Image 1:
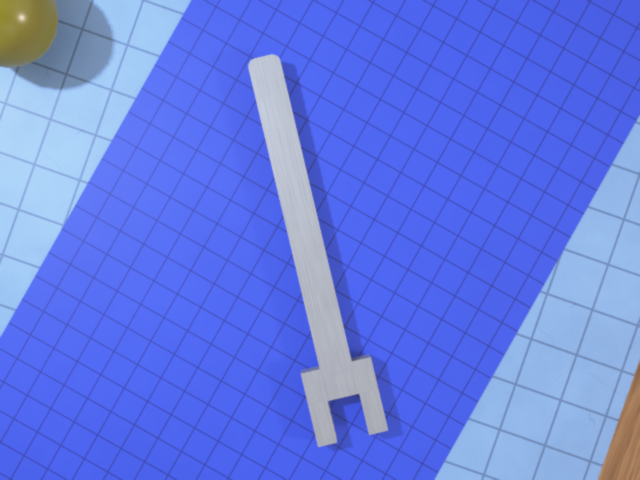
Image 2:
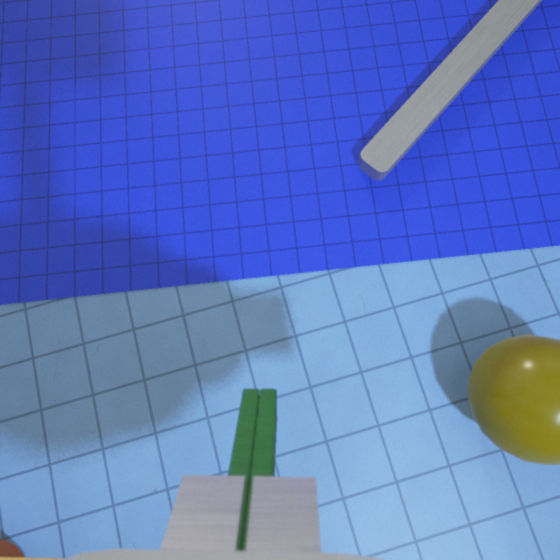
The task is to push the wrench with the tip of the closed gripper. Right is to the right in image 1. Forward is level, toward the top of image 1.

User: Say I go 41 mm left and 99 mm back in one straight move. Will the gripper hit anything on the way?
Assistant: No.
